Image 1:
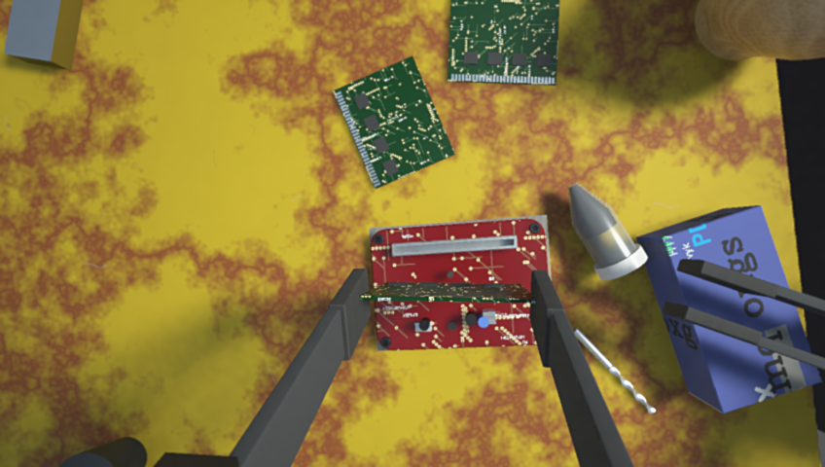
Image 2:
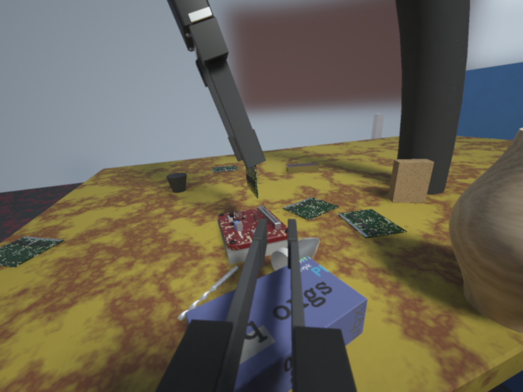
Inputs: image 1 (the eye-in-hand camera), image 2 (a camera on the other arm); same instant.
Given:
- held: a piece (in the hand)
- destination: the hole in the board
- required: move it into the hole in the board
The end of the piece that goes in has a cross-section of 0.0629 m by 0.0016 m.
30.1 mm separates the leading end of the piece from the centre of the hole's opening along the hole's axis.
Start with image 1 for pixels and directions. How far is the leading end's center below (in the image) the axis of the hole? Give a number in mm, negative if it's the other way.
+17.0

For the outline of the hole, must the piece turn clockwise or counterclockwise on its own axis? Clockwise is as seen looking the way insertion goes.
Counterclockwise

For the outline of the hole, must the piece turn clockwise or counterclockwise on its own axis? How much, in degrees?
4° counterclockwise
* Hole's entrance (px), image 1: [453, 246]
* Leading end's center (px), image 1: [452, 284]
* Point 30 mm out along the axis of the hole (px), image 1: [451, 248]
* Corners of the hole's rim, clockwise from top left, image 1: [394, 246], [513, 238], [514, 245], [394, 253]
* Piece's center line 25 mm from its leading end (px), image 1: [449, 290]
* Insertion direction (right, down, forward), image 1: [0.12, 0.00, 0.99]
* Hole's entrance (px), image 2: [267, 213]
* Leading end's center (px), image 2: [252, 191]
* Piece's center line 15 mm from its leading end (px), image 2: [251, 179]
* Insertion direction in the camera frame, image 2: [0.08, 0.96, 0.27]
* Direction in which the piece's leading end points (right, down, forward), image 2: [0.06, 0.96, 0.26]
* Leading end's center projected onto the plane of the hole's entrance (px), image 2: [254, 215]
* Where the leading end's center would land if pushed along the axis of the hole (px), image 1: [454, 277]
